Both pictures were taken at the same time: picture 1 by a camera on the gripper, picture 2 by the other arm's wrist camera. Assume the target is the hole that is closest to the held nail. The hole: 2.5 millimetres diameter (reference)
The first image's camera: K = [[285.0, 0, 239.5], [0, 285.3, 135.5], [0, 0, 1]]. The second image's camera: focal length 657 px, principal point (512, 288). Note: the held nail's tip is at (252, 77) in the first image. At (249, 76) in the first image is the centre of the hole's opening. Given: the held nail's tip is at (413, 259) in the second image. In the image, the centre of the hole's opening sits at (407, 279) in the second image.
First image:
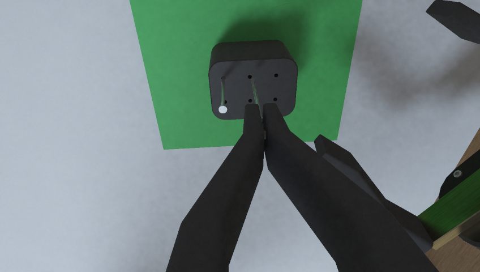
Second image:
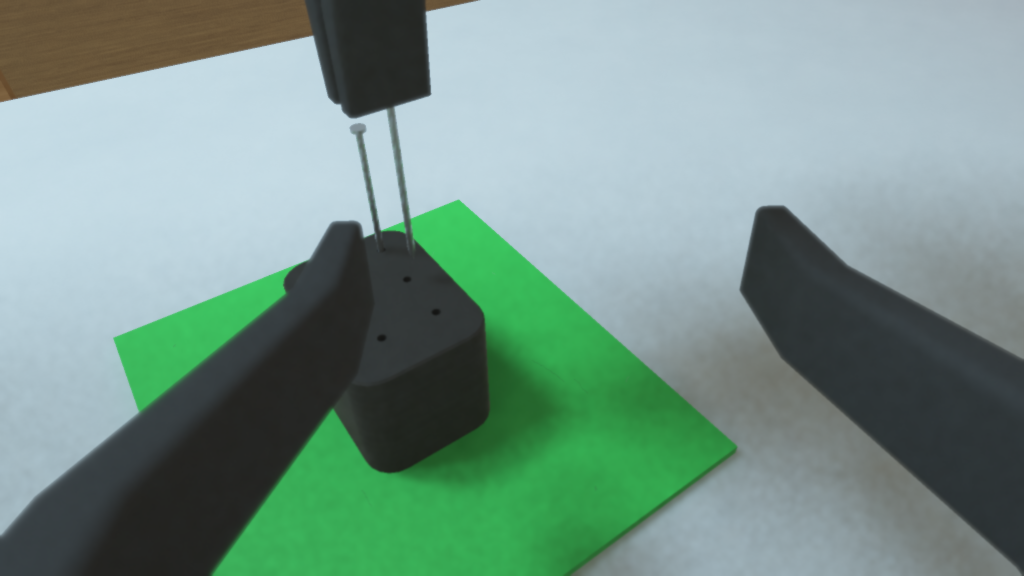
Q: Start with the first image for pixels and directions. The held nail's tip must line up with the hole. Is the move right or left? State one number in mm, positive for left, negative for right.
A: +1.2
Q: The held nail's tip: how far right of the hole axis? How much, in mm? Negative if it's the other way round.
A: +1.2
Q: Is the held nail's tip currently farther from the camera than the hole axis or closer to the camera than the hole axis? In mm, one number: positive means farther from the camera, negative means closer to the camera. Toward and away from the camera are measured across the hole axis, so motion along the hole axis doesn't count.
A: -2.1
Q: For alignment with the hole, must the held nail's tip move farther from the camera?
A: Yes
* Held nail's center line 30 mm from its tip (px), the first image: (256, 100)
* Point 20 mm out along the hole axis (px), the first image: (252, 90)
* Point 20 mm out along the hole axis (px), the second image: (397, 221)
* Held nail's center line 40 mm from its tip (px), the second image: (393, 126)
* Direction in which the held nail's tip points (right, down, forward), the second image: [0.01, 0.74, 0.68]
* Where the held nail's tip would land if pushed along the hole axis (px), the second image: (415, 277)
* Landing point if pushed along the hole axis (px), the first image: (251, 73)
